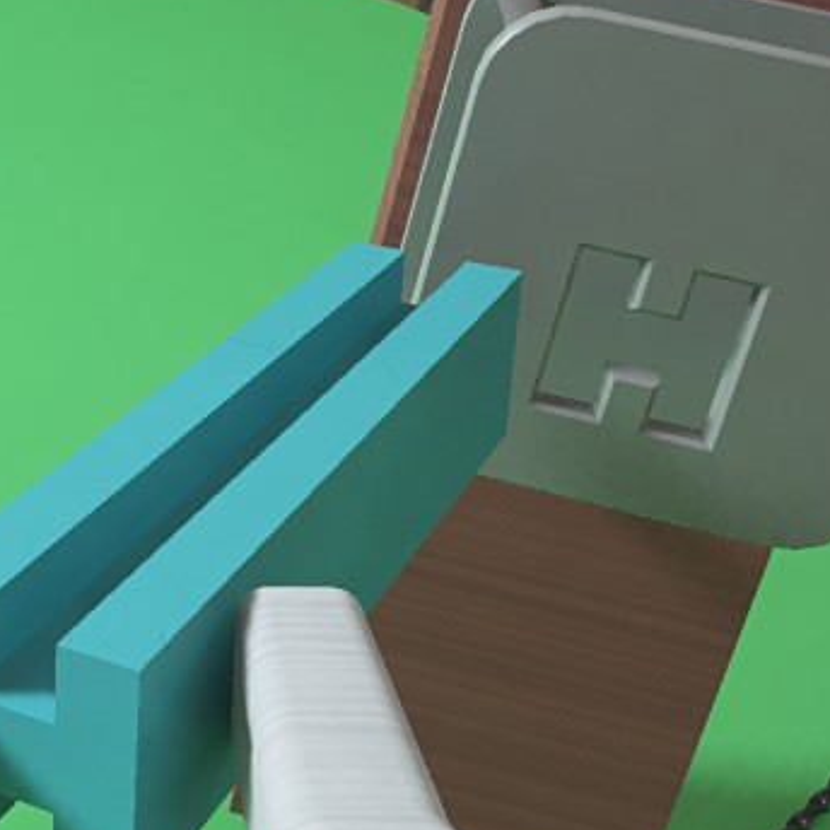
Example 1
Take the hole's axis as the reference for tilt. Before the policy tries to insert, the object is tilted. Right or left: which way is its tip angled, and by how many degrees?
Right, 18 degrees

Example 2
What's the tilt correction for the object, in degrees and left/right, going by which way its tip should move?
18° left

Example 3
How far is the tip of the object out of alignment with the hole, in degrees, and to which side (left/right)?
18 degrees, right

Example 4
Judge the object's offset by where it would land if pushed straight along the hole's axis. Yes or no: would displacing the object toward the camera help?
No

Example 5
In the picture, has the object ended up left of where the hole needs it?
Yes

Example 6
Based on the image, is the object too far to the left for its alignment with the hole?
Yes

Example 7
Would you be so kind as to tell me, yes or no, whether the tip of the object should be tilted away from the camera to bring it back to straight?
No

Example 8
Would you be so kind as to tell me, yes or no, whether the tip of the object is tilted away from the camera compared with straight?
Yes

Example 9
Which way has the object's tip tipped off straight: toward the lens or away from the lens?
Away from the lens, by 8°.

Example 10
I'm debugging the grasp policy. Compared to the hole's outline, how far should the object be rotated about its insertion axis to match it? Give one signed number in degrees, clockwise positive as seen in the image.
10°

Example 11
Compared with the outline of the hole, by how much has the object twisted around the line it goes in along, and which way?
Anticlockwise, 10°.
